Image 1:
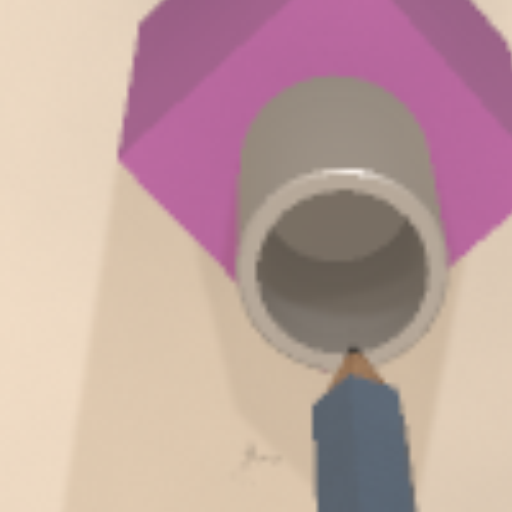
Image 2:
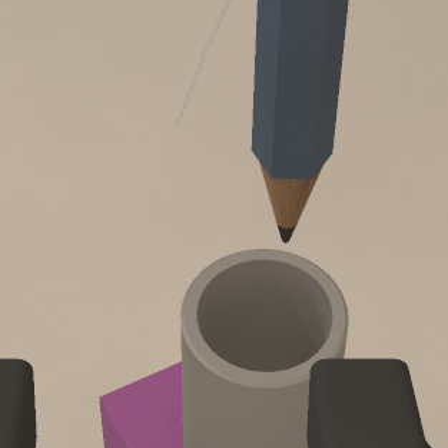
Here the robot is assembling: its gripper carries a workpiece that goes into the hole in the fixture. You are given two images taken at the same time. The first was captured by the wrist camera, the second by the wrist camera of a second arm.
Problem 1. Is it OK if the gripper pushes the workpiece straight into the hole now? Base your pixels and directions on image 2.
Yes. It's lined up and straight, so push it straight in.
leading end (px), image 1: [354, 350]
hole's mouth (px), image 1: [342, 273]
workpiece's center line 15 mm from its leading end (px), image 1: [360, 420]
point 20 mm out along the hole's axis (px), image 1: [349, 357]
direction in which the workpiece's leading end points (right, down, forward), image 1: [-0.06, -0.52, 0.85]
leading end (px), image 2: [285, 239]
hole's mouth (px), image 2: [264, 314]
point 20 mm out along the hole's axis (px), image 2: [270, 207]
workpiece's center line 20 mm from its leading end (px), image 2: [294, 117]
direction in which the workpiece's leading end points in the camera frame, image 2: [0.02, 0.59, 0.81]
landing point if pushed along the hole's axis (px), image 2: [280, 313]
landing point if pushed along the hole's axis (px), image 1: [349, 291]
